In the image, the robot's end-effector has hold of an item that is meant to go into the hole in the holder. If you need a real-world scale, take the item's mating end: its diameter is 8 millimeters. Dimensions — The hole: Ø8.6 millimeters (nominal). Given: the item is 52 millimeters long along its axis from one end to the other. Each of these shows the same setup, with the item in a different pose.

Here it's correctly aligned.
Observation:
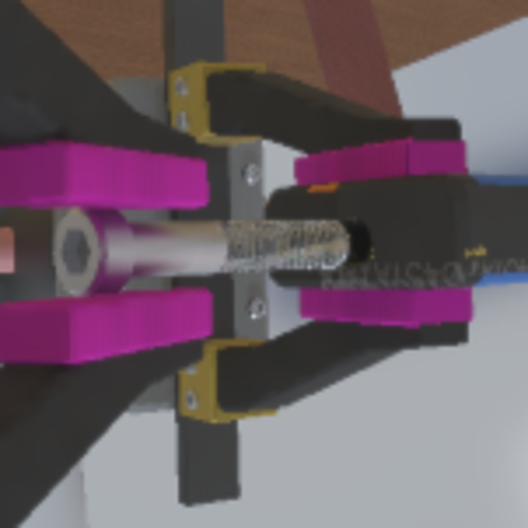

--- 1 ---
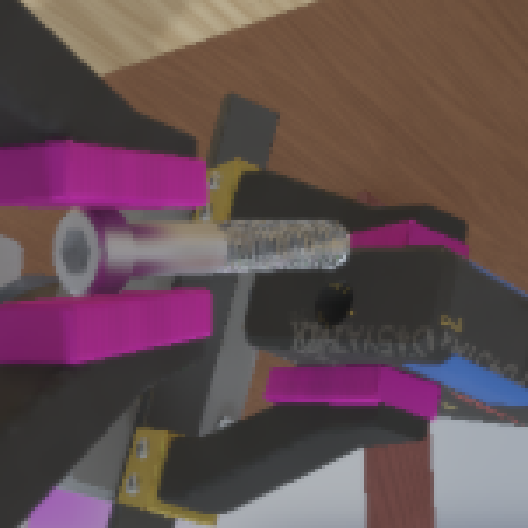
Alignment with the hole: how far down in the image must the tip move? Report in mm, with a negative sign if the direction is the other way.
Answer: 9.0
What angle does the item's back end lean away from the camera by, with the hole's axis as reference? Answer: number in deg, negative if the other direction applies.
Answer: -9
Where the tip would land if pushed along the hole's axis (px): [350, 252]
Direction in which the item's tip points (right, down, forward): [0.74, -0.01, 0.68]

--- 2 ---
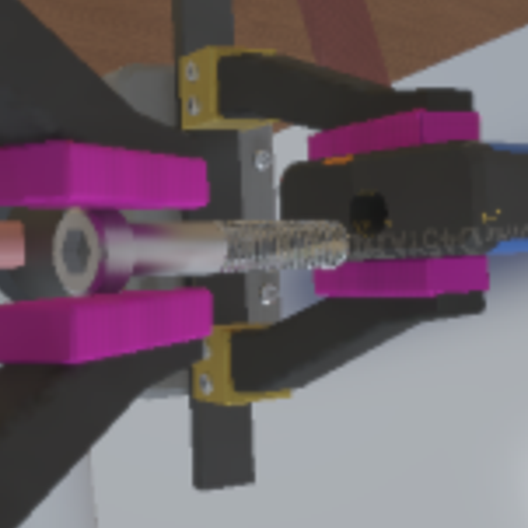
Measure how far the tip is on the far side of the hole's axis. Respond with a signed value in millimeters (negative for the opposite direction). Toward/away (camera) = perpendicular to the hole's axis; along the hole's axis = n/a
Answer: 1.3
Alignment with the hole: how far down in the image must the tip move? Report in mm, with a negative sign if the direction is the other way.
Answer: -5.0
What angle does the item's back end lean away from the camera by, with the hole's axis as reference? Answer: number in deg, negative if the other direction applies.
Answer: 0
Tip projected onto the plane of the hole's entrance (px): [362, 242]
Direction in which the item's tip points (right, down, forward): [0.74, -0.01, 0.68]
